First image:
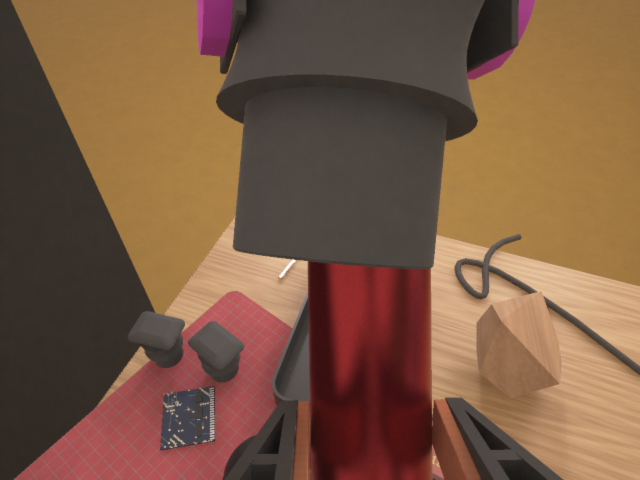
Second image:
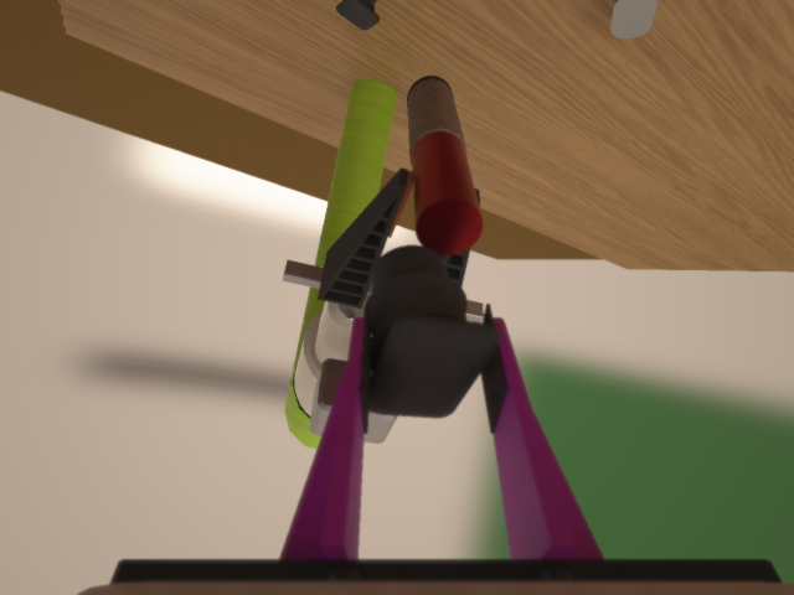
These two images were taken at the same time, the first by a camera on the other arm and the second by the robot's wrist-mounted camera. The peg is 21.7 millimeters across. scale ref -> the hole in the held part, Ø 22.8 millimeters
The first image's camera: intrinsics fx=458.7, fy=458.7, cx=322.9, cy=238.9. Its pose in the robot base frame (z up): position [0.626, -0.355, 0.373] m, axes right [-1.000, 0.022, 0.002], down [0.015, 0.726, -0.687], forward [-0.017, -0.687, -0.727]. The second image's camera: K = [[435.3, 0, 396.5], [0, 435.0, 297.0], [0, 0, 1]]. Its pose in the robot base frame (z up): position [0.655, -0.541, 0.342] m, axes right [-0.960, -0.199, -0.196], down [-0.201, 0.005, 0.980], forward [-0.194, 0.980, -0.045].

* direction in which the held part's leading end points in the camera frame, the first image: [-0.09, 1.00, 0.01]
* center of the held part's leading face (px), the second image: (408, 274)
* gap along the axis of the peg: 1.5 mm
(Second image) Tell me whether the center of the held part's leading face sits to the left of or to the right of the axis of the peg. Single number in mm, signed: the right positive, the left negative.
-14.7
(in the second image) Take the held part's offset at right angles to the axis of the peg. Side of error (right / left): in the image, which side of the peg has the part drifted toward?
Left
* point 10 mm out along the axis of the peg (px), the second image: (451, 247)
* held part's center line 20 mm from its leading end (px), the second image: (416, 316)
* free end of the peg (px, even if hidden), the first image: (368, 257)
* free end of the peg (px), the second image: (449, 228)
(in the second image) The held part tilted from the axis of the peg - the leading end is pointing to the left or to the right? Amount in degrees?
left, 6 deg
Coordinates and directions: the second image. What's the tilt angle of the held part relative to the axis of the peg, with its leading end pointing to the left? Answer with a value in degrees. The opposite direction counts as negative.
6
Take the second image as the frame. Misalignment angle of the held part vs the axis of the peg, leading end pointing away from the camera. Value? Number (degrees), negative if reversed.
-1
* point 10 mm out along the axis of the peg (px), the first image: (367, 200)
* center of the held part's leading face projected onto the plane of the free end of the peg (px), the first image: (332, 269)
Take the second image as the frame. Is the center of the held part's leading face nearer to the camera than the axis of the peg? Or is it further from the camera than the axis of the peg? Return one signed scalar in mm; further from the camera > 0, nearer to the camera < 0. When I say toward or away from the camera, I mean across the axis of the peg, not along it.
16.5
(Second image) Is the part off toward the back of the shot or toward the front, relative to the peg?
Toward the back
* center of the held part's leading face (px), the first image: (332, 258)
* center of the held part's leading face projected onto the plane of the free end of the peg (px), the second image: (408, 271)
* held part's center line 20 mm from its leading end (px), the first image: (346, 106)
